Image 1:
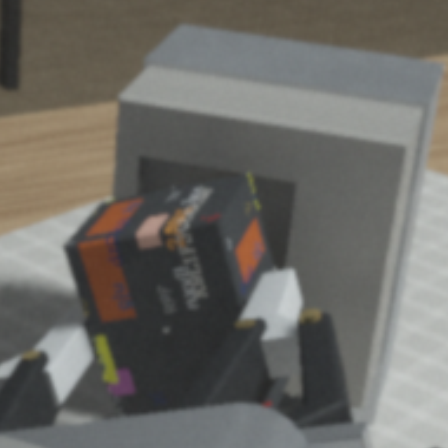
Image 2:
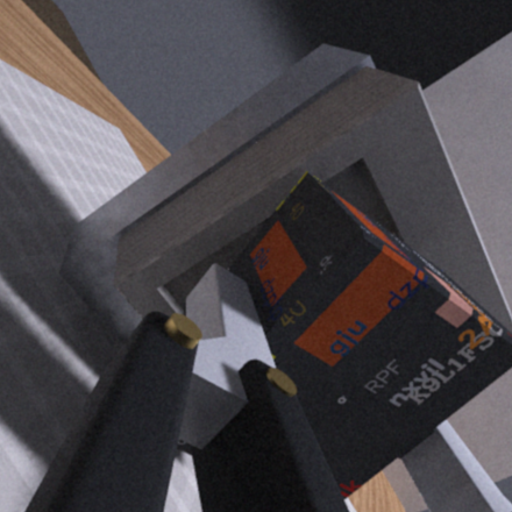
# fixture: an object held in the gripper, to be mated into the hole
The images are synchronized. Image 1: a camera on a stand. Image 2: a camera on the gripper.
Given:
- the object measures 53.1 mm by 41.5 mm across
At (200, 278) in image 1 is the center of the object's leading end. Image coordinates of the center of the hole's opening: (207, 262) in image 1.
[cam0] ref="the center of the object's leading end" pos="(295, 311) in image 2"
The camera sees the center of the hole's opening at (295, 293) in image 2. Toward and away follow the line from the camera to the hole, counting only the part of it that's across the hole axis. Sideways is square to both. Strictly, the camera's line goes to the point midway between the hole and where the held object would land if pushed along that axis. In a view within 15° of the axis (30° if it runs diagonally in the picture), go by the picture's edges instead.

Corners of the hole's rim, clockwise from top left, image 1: (139, 155), (296, 182), (272, 365), (125, 335)
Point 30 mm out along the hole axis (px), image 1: (178, 308)
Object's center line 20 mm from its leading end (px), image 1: (182, 309)
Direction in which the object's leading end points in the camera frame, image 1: [0.29, -0.44, 0.85]
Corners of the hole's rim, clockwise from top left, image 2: (157, 288), (363, 157), (432, 298), (244, 396)
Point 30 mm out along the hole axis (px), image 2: (331, 364)
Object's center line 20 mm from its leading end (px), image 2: (318, 359)
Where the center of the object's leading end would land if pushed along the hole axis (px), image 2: (288, 298)
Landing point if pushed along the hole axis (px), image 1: (206, 269)
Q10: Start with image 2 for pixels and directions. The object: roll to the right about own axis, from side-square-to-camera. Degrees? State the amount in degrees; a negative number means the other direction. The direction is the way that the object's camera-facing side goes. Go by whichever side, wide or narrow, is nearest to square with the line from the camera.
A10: -27
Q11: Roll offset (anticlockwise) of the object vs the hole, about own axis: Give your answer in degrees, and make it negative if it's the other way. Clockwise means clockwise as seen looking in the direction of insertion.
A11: 21
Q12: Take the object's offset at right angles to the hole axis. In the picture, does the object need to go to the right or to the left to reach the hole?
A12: It needs to go to the right.
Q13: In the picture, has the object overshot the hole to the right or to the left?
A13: It has overshot to the left.
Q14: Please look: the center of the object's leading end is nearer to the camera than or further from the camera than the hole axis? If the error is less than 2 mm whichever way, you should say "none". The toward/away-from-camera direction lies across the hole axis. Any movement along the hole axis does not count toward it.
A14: none
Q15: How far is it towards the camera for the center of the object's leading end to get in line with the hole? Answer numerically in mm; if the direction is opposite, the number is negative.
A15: 0.3
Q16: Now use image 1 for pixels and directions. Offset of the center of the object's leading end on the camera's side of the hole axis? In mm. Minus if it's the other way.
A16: -1.7
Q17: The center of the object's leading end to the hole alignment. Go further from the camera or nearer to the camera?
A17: Nearer
